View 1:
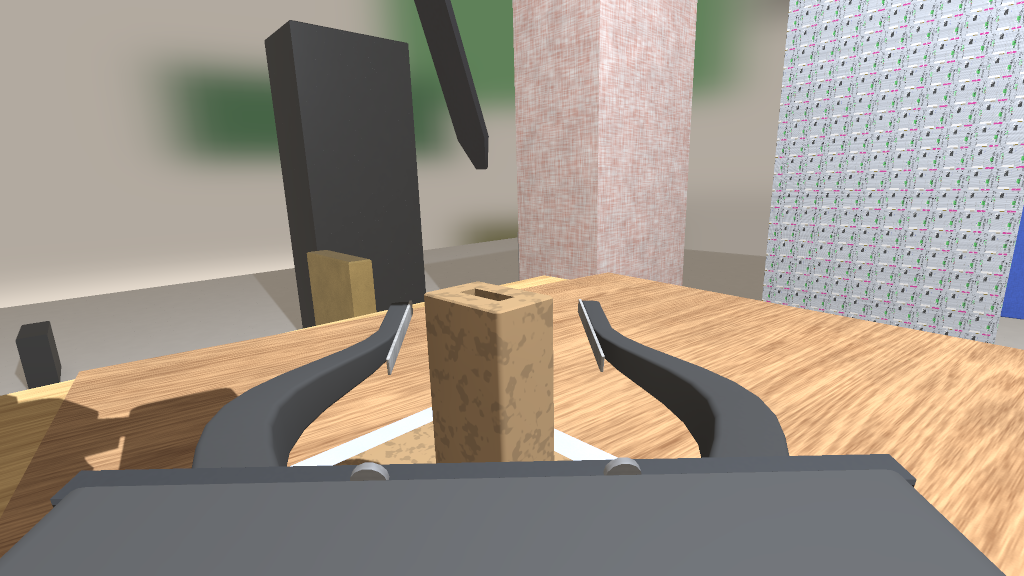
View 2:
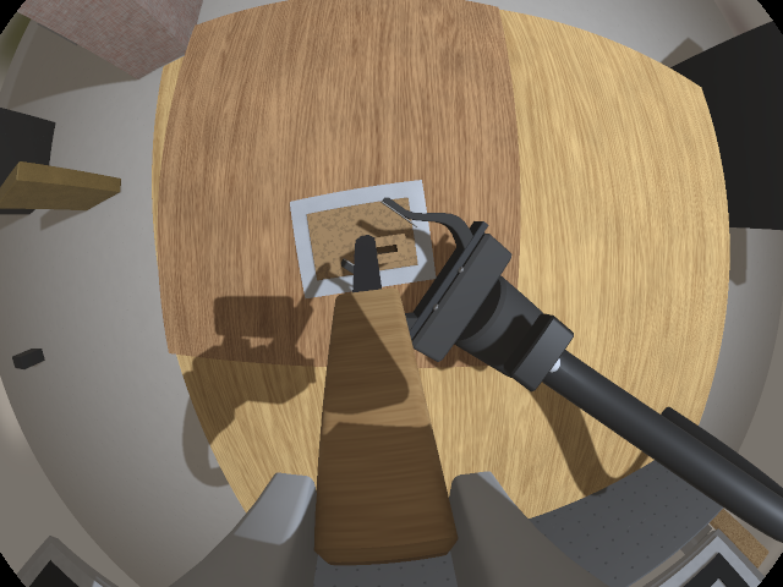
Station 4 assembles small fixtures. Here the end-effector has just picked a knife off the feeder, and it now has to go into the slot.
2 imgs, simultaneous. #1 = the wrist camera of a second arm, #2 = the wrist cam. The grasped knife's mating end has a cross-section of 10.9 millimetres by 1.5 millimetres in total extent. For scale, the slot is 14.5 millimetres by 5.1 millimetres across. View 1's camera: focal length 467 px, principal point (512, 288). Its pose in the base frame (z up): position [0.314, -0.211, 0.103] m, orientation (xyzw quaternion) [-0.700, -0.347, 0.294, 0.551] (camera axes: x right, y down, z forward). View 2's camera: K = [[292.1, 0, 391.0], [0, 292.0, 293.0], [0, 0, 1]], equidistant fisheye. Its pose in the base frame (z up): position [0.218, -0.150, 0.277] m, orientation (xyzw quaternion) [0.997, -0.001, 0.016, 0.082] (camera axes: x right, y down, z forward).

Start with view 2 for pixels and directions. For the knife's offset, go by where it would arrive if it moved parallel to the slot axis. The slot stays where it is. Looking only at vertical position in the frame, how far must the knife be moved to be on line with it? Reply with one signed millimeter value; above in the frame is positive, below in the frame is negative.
-8.6 mm
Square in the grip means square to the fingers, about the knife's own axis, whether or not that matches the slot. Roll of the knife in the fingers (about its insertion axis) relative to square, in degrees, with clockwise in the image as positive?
-6°
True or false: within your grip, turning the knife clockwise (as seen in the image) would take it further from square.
False
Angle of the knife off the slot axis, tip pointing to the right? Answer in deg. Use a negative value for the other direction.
-4
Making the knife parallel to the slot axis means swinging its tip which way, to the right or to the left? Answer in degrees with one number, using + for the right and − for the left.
4
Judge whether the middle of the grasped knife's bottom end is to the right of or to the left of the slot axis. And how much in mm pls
13.1 mm left
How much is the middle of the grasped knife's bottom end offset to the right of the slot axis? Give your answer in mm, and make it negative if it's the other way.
-13.1
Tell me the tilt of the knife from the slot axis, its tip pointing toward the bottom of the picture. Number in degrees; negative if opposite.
-20
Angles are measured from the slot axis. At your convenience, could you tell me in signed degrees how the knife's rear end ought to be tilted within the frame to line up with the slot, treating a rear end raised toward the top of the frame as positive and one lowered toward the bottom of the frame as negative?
+20°
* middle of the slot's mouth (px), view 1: (486, 294)
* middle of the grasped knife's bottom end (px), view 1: (481, 169)
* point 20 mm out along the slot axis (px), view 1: (482, 211)
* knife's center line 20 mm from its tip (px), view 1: (458, 88)
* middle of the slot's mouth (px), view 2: (386, 249)
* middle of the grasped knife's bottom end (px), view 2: (365, 235)
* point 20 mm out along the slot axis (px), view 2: (387, 249)
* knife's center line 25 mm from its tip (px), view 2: (365, 250)
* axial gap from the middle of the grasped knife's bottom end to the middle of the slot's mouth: 29.9 mm
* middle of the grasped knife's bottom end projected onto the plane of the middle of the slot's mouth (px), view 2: (367, 237)
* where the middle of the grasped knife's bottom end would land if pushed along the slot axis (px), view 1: (486, 281)
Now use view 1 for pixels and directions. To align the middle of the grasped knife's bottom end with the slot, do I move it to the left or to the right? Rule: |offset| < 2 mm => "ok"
ok
